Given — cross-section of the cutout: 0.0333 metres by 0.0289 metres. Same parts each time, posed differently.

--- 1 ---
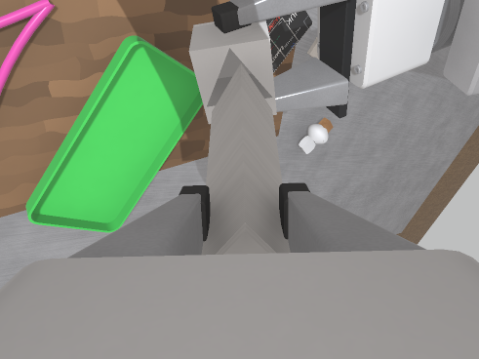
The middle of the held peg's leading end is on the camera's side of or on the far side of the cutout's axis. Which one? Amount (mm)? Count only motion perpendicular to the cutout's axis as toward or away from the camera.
3.4 mm to the far side
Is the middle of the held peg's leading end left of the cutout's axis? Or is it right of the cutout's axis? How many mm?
2.3 mm right
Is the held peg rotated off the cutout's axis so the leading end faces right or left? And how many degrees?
1 deg right
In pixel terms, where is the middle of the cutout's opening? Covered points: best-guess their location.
x=236, y=85
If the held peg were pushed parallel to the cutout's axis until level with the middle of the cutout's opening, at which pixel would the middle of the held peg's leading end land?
x=241, y=91
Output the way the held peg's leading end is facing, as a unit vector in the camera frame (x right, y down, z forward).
[-0.01, -0.69, 0.72]

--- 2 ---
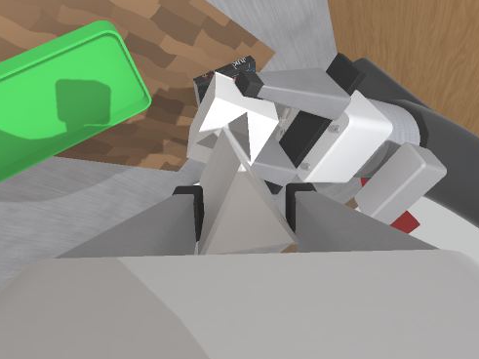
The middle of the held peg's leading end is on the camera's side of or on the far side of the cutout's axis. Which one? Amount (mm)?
6.5 mm to the far side
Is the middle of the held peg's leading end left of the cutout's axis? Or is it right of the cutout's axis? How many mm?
3.4 mm left
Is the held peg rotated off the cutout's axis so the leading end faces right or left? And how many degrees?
4 deg left
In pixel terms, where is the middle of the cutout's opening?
x=231, y=140
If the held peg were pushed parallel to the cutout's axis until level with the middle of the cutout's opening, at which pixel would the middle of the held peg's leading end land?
x=225, y=149
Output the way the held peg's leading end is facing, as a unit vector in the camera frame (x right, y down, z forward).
[-0.11, -0.19, 0.97]
